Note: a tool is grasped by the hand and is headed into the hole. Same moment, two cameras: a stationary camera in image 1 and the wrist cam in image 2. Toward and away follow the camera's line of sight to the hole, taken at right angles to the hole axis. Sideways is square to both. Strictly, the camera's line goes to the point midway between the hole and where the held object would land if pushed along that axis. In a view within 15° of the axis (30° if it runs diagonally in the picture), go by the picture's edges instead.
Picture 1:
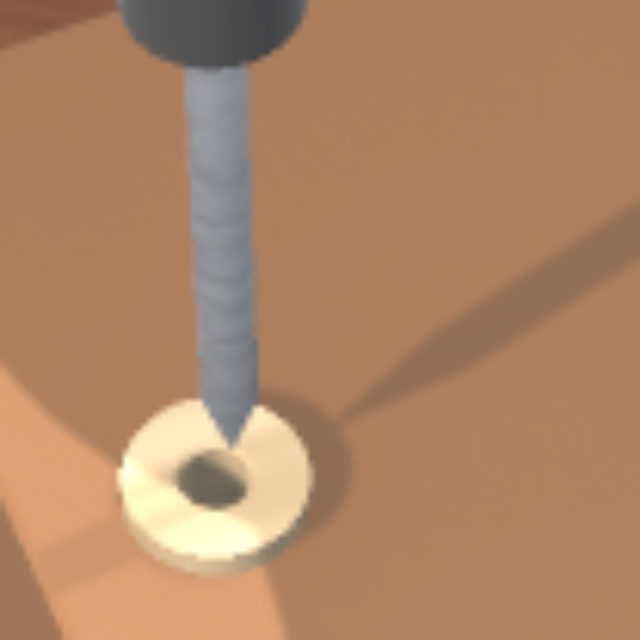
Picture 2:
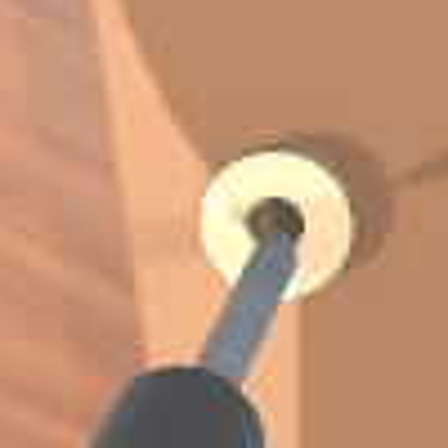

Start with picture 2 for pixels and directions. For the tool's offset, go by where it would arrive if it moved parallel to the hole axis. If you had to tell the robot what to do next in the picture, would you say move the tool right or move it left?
I'd say move it left.
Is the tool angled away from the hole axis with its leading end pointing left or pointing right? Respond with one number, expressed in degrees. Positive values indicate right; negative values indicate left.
0
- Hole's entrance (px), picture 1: [215, 475]
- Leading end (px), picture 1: [231, 444]
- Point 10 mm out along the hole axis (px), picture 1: [210, 372]
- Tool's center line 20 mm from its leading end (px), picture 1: [222, 226]
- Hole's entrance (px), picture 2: [276, 225]
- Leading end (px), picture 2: [285, 237]
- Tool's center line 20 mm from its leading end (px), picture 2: [237, 333]
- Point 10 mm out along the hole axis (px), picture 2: [253, 270]
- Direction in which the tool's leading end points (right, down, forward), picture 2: [0.04, -0.29, 0.96]
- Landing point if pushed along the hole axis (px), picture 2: [290, 225]
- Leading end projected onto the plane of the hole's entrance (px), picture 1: [232, 471]
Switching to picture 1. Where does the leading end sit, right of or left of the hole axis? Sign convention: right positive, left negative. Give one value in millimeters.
1
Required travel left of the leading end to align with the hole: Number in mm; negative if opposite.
1
